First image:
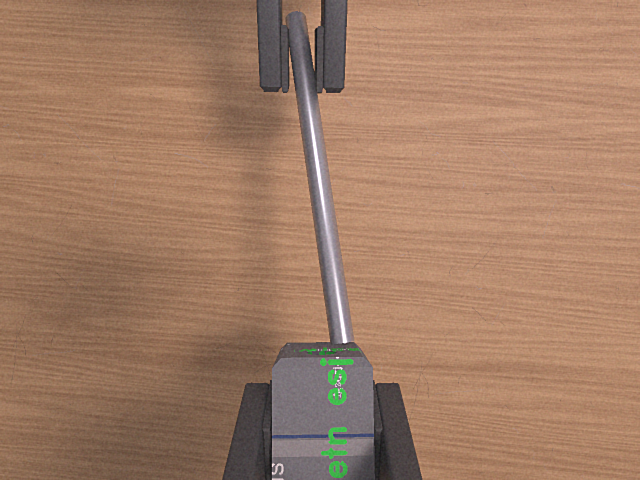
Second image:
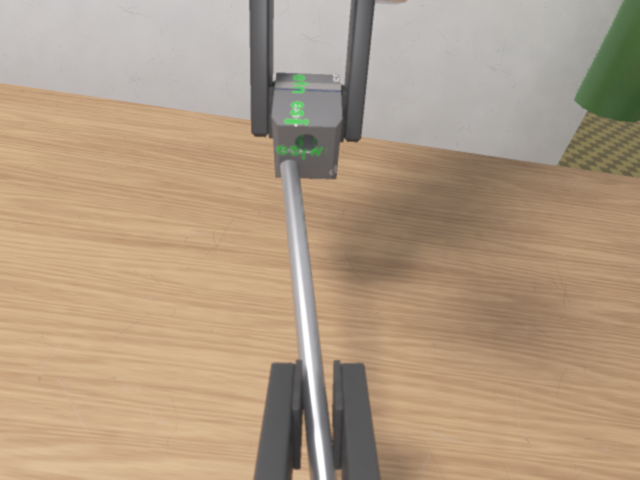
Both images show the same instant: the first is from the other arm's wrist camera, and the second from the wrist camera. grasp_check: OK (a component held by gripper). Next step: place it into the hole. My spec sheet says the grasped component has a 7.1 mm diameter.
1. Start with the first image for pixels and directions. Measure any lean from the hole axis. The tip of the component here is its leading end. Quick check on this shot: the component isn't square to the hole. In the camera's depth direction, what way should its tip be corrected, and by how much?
Away from the camera, 7°
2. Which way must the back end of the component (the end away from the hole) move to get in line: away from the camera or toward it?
Toward it
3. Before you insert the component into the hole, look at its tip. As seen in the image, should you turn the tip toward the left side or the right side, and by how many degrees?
The left side, 7 degrees
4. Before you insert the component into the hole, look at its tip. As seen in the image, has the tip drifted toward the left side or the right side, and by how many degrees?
The right side, 7 degrees
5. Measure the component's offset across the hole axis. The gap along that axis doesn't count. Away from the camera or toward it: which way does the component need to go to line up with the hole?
toward
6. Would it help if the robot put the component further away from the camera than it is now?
No
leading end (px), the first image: (342, 342)
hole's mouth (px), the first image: (321, 352)
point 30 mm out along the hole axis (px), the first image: (320, 239)
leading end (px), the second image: (289, 166)
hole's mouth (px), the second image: (306, 143)
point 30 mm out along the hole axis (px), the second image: (304, 205)
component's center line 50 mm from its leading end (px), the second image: (302, 286)
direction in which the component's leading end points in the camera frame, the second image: [-0.12, -0.87, 0.48]
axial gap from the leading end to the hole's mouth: 1 mm
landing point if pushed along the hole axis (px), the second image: (289, 164)
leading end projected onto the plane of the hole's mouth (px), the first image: (342, 345)
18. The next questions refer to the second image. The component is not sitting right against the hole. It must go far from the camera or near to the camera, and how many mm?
Near to the camera, by 11 mm.
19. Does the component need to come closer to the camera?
Yes.
